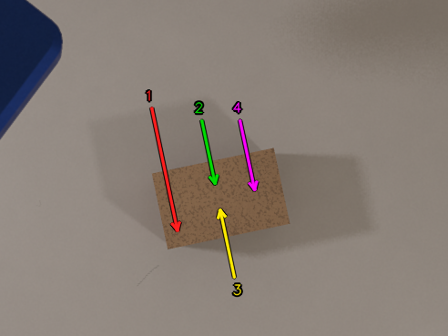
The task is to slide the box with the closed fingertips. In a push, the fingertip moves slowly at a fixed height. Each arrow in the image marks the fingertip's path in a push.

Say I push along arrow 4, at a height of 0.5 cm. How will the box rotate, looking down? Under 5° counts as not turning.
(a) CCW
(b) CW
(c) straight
b
